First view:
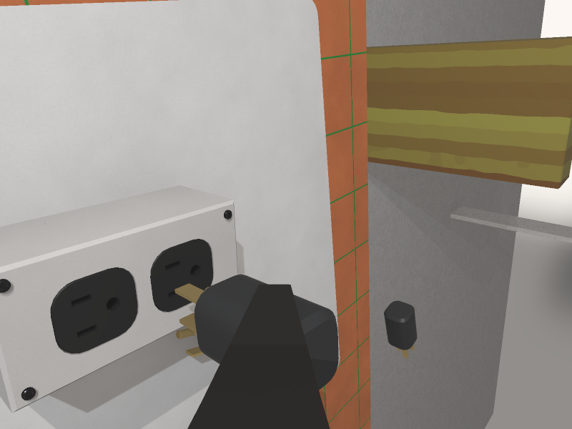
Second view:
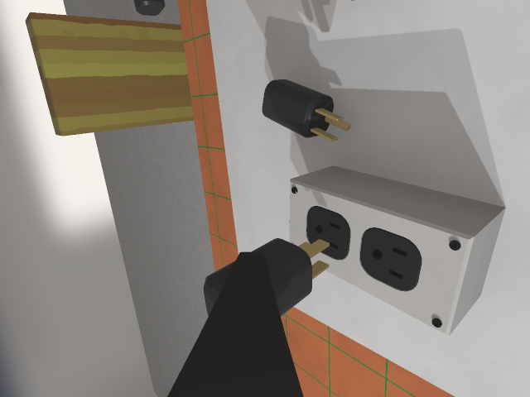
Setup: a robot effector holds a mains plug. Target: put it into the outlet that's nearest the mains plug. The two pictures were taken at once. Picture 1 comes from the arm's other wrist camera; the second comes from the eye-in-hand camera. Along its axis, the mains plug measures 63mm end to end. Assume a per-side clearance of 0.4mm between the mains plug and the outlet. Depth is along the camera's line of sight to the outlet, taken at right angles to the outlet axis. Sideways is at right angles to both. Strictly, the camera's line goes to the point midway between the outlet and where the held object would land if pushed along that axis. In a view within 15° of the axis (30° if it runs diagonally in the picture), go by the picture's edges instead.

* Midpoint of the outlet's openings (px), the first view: [184, 275]
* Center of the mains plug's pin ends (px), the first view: [195, 297]
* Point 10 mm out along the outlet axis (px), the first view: [198, 282]
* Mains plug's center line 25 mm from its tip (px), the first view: [235, 318]
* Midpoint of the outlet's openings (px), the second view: [326, 232]
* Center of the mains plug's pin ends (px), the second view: [316, 249]
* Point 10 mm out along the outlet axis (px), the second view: [315, 238]
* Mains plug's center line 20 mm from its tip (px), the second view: [291, 266]
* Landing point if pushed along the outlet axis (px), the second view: [338, 237]
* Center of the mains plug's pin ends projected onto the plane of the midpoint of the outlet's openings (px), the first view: [167, 283]

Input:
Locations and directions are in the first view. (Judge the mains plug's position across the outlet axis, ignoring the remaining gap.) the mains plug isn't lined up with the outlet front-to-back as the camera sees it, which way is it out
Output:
forward, toward the camera

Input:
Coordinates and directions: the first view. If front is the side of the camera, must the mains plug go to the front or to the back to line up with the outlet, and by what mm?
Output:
To the back, 6.0 mm.

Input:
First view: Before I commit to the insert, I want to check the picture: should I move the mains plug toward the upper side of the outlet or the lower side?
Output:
Move it toward the upper side in the picture.

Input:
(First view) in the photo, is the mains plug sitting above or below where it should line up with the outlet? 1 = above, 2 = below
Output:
2

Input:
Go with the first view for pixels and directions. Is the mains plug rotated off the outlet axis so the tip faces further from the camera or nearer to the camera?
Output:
Further

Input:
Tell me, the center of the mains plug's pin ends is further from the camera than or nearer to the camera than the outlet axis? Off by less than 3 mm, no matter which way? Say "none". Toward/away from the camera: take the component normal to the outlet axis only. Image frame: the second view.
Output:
Nearer
